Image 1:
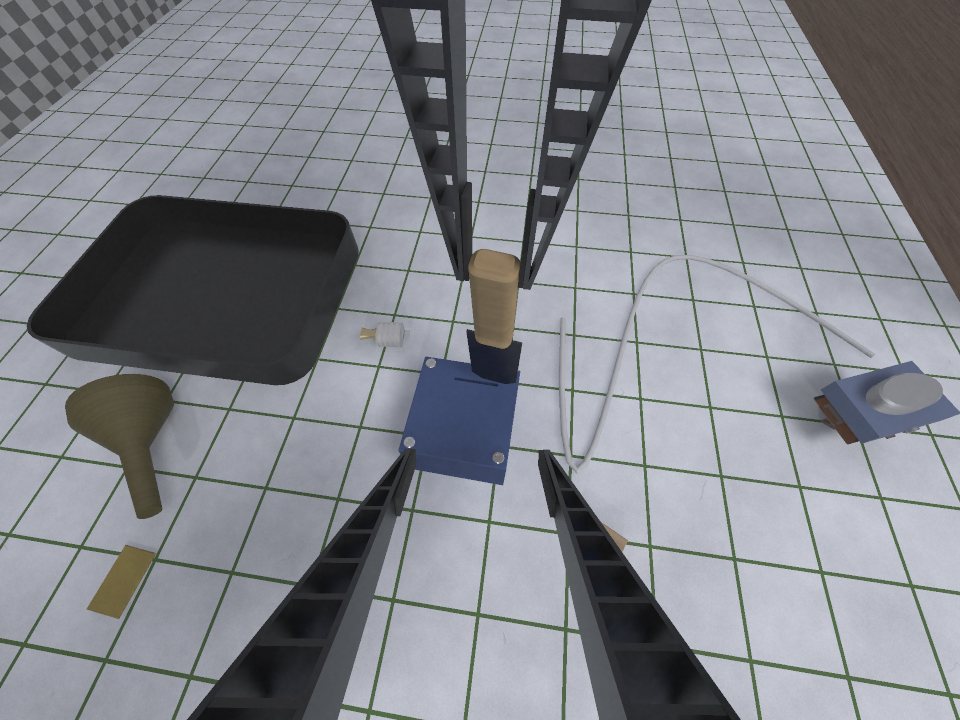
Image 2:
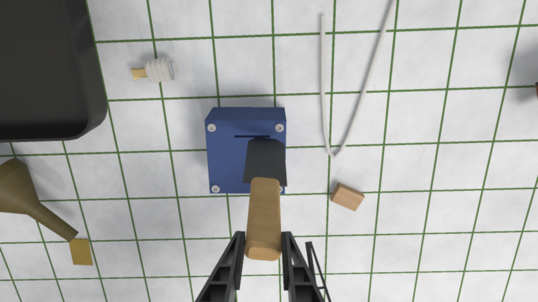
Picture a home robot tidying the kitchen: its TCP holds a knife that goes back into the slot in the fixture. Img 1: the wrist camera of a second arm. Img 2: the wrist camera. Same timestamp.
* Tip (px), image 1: [493, 380]
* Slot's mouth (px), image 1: [476, 381]
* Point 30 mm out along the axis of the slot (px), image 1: [475, 358]
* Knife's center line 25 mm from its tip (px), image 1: [493, 365]
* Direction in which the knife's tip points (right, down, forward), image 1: [0.03, 0.38, 0.92]
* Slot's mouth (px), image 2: [252, 136]
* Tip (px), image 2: [266, 138]
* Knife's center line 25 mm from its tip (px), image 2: [265, 154]
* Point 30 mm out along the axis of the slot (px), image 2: [249, 150]
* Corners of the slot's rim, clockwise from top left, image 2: [234, 135], [270, 135], [270, 137], [234, 137]
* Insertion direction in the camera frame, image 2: [0.01, -0.37, 0.93]
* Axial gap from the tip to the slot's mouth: 4.9 mm
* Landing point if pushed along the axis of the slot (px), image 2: [266, 136]
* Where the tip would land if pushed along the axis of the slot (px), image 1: [493, 384]
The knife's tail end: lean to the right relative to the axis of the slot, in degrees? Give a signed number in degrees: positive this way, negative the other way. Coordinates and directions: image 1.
-1.2
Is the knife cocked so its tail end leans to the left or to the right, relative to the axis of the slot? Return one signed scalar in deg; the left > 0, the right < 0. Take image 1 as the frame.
+1.2
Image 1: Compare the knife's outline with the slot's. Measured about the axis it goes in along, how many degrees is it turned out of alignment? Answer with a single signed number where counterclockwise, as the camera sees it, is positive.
-6.0 degrees
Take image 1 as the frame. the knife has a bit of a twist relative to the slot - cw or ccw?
cw
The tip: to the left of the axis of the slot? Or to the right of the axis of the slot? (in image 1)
Right
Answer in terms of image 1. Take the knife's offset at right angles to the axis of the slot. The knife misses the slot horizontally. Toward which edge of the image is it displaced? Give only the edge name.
right
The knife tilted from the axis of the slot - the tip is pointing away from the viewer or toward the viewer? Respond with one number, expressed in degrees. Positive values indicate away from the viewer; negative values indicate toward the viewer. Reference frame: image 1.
+7.2
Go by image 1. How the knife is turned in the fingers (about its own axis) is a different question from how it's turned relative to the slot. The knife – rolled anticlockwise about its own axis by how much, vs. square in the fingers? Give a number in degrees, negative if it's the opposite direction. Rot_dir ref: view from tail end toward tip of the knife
-6.0
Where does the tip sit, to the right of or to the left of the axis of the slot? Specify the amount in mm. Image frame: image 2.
11.2 mm right
